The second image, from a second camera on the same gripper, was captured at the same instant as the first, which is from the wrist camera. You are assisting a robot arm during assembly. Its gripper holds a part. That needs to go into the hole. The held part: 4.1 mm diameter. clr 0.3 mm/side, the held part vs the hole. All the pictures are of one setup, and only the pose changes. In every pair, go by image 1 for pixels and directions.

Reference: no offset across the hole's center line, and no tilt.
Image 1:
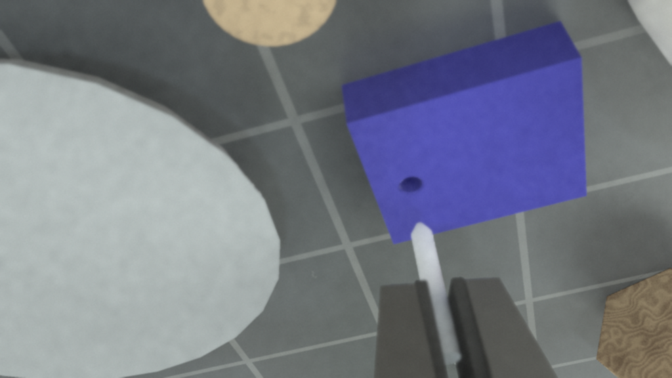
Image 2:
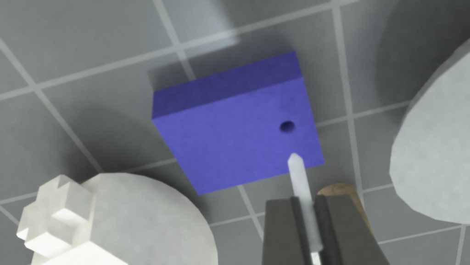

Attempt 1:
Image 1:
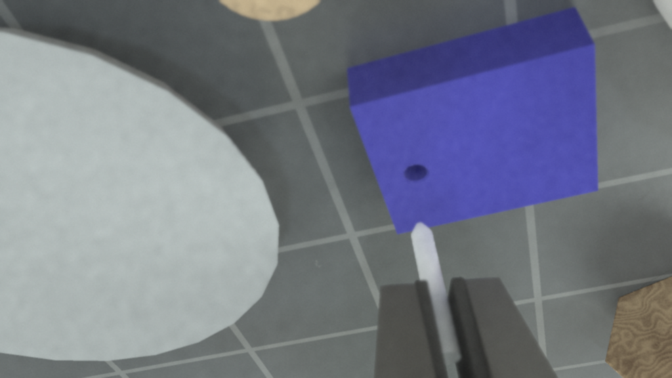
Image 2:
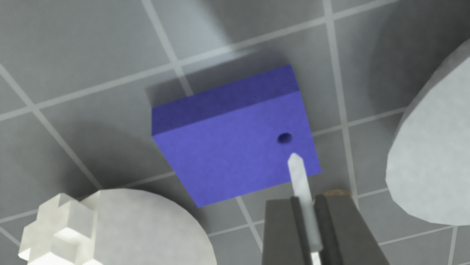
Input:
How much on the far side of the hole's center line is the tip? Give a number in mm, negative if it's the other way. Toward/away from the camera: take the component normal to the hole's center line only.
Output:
+4.0

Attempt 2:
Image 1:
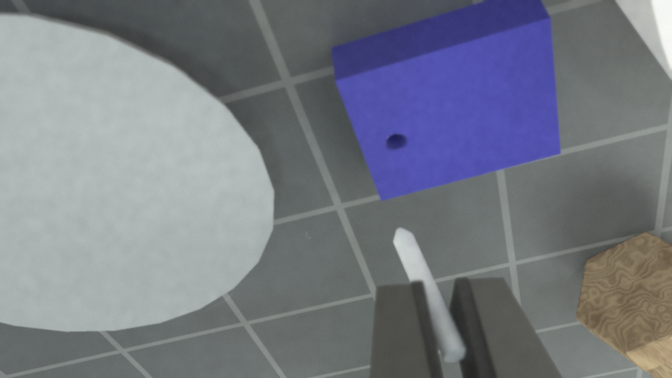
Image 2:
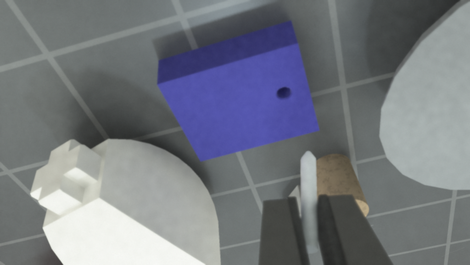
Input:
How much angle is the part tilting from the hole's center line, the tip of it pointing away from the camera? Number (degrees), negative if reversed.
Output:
+1

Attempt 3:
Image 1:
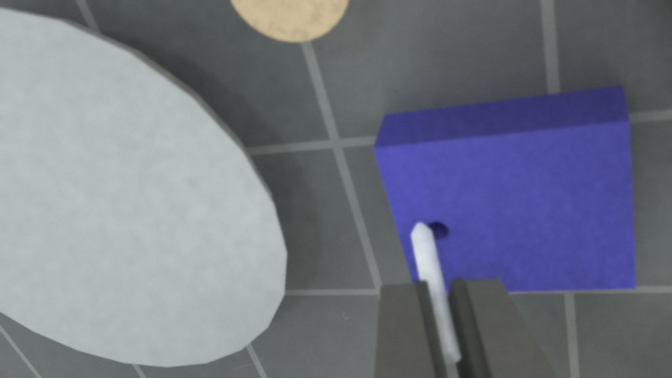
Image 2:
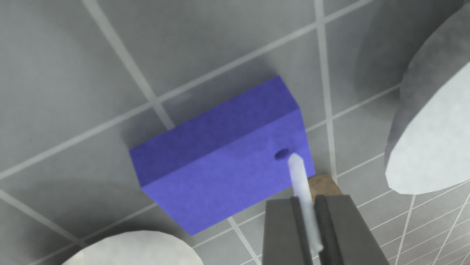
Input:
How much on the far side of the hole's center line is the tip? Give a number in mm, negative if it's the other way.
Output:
-1.2
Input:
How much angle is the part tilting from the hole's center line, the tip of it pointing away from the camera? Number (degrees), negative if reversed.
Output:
-7
